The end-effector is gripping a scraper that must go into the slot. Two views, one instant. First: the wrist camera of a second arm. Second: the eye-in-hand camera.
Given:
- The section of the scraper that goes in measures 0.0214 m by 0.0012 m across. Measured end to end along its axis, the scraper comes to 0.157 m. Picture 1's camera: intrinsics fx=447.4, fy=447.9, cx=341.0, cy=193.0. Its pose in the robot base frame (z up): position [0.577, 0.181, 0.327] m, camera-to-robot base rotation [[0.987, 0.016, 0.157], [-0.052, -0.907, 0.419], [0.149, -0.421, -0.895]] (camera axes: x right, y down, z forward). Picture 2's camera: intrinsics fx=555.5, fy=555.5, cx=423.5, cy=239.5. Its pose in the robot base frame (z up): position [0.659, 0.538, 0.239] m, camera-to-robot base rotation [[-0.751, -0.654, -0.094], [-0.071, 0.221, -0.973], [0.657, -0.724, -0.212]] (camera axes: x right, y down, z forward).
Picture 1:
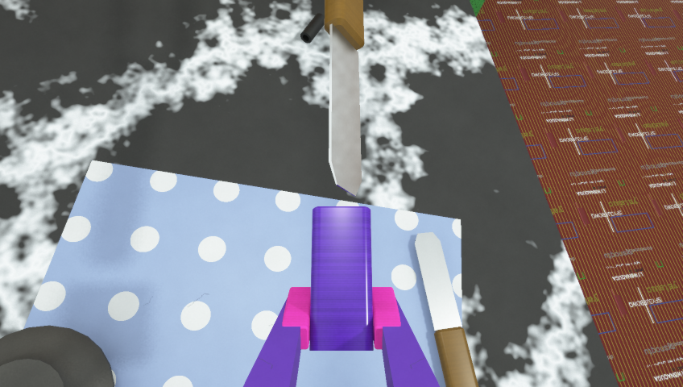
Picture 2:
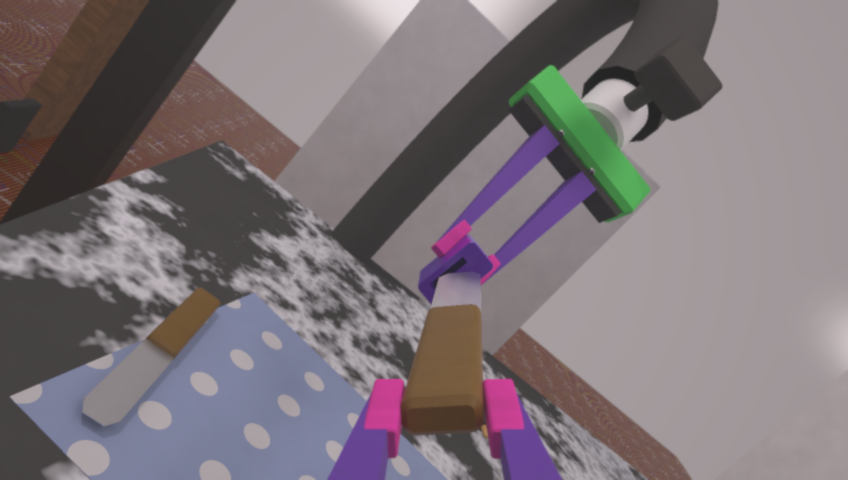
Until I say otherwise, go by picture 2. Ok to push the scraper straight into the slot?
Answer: No. Tilt the scraper's tail end 5° right and 4° up in the image, pivoting on its leading end. Roll it 34° counterclockwise, as seen from its tail end. Move the scraper 6.0 mm left and 2.0 mm down in the image. Then slide it straight in.
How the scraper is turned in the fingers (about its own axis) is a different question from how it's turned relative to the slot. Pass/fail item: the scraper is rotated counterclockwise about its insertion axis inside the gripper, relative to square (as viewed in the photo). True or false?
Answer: True
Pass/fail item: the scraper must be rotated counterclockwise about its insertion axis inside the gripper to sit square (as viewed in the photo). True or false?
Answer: False
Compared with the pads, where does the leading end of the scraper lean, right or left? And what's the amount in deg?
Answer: right, 4°
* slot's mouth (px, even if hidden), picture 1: x=352, y=222
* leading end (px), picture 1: x=346, y=190
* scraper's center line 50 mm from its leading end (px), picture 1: x=345, y=83
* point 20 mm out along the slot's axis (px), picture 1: x=351, y=173
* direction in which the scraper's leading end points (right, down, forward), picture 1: [0.00, 0.91, -0.41]
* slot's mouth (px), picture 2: x=448, y=273
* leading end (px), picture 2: x=460, y=273
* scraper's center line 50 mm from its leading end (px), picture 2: x=456, y=299
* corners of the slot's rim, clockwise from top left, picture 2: x=429, y=284, x=462, y=256, x=467, y=262, x=433, y=289
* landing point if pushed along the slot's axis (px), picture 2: x=459, y=269
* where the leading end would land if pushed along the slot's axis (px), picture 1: x=346, y=218
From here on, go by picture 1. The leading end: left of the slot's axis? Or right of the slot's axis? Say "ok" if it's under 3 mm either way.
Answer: ok
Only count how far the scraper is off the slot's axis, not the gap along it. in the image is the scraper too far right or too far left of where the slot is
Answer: too far left
